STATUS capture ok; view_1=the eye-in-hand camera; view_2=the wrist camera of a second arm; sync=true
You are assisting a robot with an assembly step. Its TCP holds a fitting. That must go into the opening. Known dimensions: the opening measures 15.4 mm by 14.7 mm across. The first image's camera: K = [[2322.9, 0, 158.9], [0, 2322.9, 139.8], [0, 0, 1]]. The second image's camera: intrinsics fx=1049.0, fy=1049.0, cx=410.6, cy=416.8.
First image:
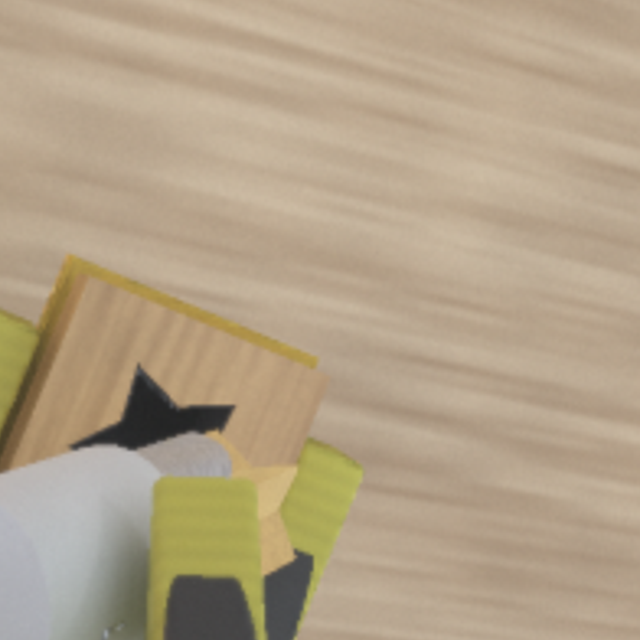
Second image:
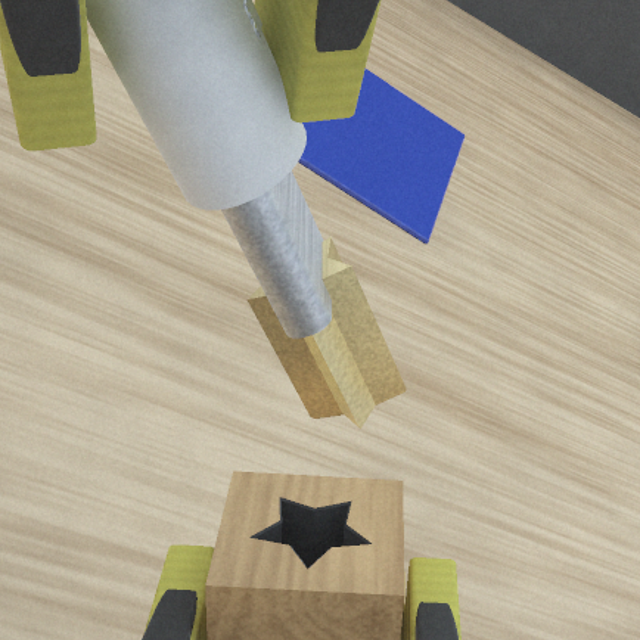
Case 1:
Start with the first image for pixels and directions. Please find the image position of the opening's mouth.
(159, 453)

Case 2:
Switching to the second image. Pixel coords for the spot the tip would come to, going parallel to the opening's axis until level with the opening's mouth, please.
(351, 532)

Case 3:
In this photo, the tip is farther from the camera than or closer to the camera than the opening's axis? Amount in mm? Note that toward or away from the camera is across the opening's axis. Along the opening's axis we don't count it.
0.6 mm closer

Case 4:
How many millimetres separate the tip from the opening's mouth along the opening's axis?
21.5 mm

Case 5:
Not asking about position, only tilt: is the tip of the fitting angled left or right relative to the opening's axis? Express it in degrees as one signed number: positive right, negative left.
23

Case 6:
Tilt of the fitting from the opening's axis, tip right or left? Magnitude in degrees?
23° right

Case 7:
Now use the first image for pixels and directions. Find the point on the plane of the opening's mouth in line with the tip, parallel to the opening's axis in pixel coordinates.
(208, 478)

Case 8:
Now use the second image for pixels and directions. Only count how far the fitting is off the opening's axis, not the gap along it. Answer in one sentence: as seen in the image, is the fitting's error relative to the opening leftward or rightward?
Its error is rightward.

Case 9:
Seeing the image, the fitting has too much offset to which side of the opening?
The right

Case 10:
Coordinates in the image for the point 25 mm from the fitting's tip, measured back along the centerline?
(280, 234)

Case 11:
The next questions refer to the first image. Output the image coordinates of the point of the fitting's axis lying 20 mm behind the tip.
(158, 540)

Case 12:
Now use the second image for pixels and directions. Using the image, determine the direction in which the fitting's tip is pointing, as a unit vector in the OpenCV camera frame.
[0.32, 0.70, 0.64]

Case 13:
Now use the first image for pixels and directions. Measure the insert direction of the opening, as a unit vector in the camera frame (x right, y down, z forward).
[-0.10, 0.04, 0.99]

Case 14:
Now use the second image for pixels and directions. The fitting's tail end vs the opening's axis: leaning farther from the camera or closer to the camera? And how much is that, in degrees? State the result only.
12° closer

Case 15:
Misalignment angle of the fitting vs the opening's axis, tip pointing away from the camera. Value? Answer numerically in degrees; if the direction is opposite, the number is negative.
12

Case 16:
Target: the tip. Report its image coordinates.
(359, 395)

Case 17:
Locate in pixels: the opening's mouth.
(312, 528)

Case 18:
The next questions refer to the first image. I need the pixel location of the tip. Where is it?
(239, 505)

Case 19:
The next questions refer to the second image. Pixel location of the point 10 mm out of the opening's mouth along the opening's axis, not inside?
(314, 467)

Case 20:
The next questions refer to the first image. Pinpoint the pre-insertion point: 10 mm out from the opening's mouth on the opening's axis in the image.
(170, 463)

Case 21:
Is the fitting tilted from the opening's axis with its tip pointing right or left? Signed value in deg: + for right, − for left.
26
